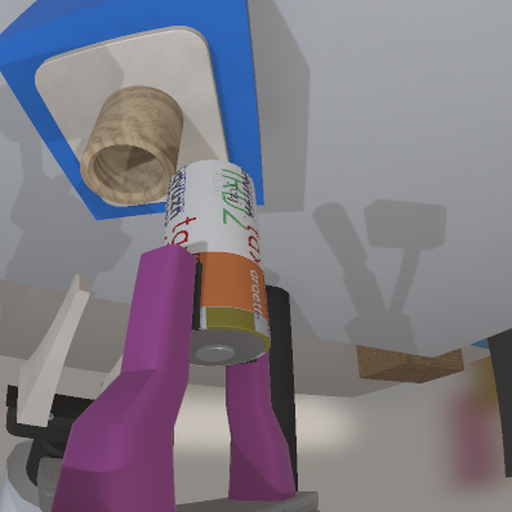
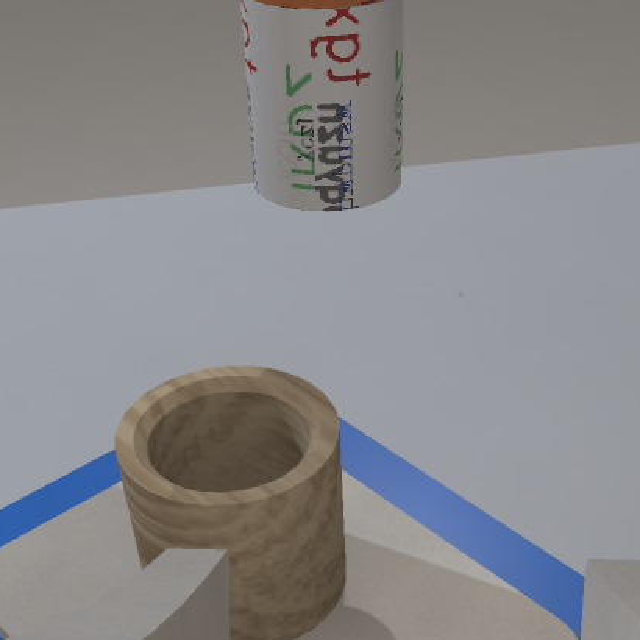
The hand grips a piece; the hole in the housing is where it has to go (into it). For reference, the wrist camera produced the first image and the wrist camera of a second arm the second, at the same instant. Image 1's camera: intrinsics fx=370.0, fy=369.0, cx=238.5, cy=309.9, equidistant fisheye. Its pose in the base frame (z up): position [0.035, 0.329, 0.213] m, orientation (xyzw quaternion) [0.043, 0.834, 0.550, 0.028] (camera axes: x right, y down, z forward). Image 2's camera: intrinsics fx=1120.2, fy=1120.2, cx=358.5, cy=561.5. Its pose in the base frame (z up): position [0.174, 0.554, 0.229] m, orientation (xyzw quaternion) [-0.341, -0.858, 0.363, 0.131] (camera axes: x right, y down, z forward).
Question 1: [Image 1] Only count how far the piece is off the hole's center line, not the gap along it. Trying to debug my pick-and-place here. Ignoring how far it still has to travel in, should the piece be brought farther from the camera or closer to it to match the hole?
Farther
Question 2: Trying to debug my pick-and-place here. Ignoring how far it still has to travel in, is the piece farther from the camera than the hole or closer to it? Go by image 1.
Closer
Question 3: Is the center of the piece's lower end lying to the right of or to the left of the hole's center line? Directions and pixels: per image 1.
right
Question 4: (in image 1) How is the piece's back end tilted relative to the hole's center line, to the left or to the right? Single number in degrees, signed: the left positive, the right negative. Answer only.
-2
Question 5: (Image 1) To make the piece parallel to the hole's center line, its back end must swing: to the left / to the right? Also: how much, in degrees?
left, 2°
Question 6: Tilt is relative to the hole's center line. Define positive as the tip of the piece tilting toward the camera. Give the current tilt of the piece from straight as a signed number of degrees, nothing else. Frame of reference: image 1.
-4
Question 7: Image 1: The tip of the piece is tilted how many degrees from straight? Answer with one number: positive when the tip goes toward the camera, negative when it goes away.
-4°
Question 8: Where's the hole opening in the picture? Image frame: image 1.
(126, 174)
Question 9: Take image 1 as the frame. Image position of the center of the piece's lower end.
(210, 191)
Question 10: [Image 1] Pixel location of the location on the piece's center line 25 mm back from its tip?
(212, 259)
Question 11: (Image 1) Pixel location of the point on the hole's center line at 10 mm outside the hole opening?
(122, 193)
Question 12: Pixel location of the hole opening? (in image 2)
(227, 430)
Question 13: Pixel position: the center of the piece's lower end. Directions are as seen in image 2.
(327, 182)
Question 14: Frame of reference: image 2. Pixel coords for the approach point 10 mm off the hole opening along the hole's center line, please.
(221, 382)
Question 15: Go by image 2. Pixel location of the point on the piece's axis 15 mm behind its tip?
(325, 95)
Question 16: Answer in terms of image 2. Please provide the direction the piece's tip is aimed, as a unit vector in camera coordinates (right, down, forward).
[0.01, 0.76, 0.65]
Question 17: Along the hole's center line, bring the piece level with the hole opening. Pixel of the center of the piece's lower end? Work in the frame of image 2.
(333, 314)
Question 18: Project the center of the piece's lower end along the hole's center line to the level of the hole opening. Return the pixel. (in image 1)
(214, 134)
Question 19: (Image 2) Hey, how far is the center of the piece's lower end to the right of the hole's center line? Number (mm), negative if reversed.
21.0
